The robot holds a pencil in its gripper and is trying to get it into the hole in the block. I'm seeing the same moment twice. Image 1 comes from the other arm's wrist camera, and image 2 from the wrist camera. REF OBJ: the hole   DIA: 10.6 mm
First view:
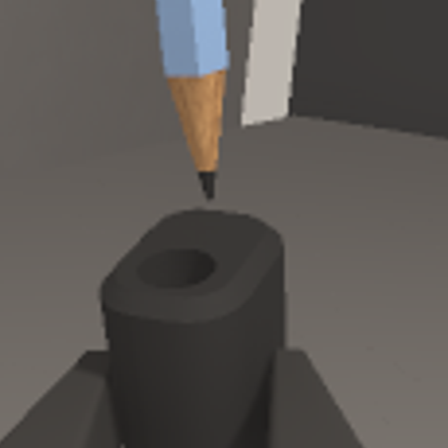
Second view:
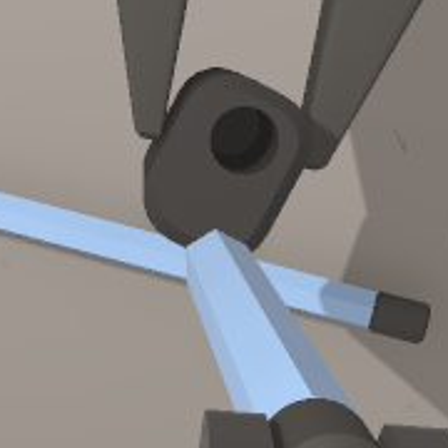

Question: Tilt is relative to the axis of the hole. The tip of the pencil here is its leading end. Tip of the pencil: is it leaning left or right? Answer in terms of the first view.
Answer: Right.
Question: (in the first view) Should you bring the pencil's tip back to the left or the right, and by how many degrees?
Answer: The left, 2.1°
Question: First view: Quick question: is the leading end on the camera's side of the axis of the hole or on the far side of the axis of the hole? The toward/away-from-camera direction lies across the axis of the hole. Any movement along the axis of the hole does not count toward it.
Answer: far side
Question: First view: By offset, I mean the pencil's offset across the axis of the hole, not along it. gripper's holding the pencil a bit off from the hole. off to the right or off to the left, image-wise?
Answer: to the right
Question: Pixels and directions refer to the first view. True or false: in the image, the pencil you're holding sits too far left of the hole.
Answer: False
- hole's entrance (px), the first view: (176, 268)
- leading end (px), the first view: (209, 199)
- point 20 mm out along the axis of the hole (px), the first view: (163, 127)
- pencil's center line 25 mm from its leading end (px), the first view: (191, 34)
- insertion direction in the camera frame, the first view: [0.01, 0.78, 0.63]
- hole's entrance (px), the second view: (244, 140)
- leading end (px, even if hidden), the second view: (205, 241)
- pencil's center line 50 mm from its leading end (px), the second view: (236, 302)
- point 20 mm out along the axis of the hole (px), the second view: (253, 150)
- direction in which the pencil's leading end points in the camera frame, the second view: [0.00, -0.10, 1.00]
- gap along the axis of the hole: 1.9 mm
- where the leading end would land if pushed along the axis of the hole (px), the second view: (204, 240)
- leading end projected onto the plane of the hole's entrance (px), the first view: (210, 211)
